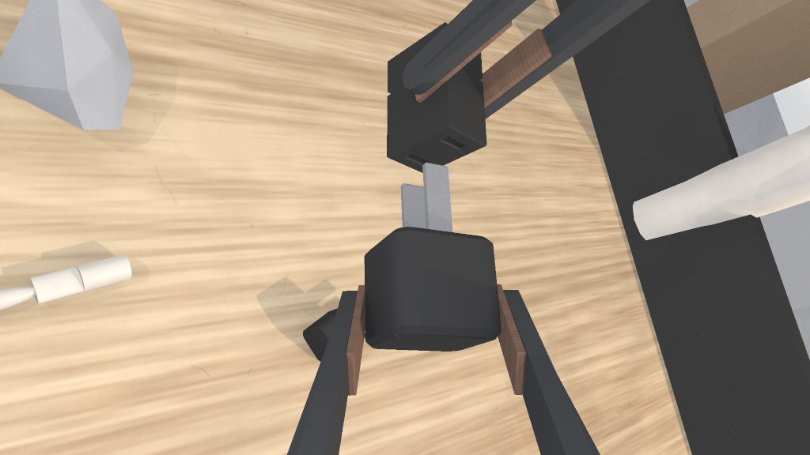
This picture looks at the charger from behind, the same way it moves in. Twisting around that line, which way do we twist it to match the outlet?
Clockwise.
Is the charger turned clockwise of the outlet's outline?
No.
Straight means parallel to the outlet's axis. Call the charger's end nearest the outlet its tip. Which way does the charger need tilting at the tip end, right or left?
Right
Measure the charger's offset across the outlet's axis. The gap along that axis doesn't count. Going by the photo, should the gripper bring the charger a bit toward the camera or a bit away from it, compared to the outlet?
A bit away from the camera, 3 mm.
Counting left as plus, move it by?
-3 mm
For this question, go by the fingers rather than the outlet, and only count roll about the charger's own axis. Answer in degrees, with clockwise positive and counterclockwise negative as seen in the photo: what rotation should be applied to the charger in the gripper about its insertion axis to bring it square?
-26°
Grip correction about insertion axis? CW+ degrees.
-26°
